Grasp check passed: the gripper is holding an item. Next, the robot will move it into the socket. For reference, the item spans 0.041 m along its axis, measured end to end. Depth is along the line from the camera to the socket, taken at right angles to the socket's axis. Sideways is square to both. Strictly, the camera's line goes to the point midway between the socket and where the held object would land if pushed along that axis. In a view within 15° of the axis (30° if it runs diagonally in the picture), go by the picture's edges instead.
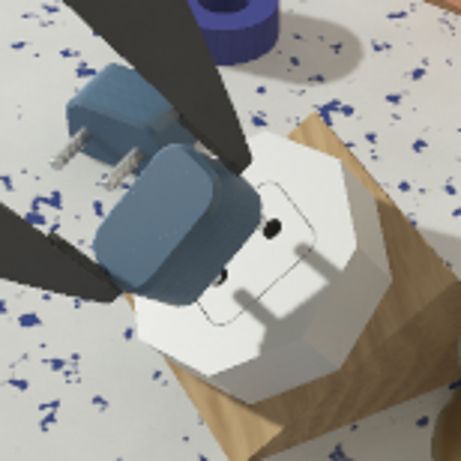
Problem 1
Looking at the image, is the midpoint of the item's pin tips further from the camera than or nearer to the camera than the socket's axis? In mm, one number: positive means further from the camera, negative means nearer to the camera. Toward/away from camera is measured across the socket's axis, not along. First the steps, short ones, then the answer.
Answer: Leading end at [237, 249], socket at [245, 252]
Gap along the axis ≈ 6.3 mm
Pushed straight in, it lands at [249, 260]
Its miss has a component of 8.4 px nearer to the camera
Scale that way ≈ 2.88 px/mm
Offset = 8.4 / 2.88 = 2.9 mm
=> -2.9
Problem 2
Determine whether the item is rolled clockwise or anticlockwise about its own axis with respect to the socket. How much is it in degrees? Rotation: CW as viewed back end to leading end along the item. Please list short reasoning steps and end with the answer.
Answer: Across its leading end, its midline runs from [209, 283] to [265, 215]
Matched to the socket, that would run from [207, 281] to [267, 218]
So it's rolled about 4° anticlockwise
=> 4° anticlockwise
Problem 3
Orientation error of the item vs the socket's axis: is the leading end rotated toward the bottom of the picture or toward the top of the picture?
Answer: Up
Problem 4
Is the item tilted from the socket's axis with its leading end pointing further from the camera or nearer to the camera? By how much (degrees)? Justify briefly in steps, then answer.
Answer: Leading end at [237, 249]
30 mm back along its center line: [177, 227]
If it were straight, that would be at [175, 196]
The difference has a component of 18.0 px nearer to the camera
At about 2.99 px/mm, that's 18.0 / 2.99 = 6.0 mm
Its back end leans asin(6.0 / 30) = 12° that way, so its leading end points further from the camera
=> 12° further
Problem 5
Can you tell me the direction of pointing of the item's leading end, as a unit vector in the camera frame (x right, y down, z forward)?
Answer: [0.44, 0.10, 0.89]
